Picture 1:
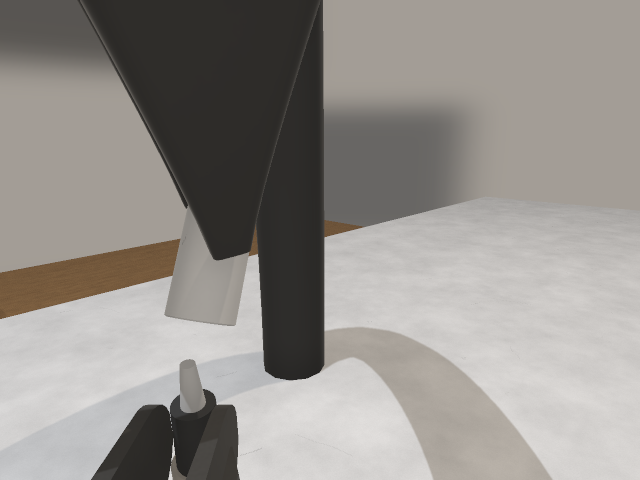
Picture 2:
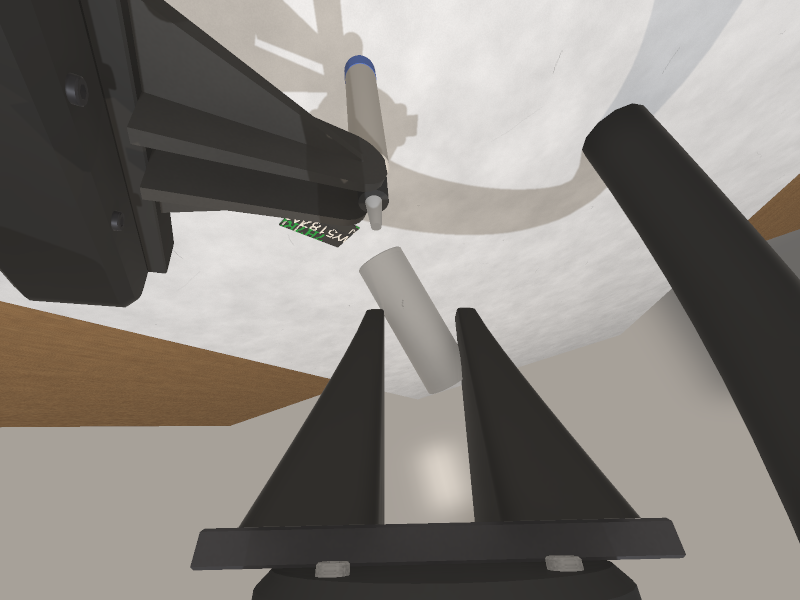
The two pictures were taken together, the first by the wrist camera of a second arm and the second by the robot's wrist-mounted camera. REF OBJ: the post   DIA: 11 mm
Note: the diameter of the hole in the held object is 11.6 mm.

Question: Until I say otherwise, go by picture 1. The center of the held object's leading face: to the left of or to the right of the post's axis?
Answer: right
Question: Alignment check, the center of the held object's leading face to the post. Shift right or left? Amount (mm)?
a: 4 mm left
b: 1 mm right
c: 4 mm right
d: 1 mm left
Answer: a
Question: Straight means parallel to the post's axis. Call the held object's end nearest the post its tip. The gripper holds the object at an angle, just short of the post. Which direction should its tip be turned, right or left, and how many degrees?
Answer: Right, 18.6 degrees
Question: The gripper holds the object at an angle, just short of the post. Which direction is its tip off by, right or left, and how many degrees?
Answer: Left, 18.6 degrees
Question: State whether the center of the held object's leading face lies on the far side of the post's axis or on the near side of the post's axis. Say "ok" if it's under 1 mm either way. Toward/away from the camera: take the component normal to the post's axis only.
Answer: ok
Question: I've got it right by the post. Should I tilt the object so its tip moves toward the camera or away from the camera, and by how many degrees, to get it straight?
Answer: Tip away from the camera, 28.5°
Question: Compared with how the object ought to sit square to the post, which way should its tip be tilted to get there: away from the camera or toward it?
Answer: Away from the camera
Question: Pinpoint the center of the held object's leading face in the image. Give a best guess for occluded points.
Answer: [200, 320]
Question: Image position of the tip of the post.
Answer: [187, 364]
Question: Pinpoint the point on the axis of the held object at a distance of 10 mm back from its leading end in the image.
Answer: [209, 273]
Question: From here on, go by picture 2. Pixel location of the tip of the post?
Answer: [376, 226]
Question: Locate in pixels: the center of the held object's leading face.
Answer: [379, 259]
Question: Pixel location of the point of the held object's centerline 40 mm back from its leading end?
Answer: [446, 374]
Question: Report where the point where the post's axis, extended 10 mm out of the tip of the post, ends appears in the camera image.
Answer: [379, 252]
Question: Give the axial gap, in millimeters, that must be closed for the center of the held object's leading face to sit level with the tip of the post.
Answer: 10 mm
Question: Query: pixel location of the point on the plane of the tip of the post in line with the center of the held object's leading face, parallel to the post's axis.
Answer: [376, 235]
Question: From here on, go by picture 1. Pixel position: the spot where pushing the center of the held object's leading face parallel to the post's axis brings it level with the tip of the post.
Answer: [205, 359]
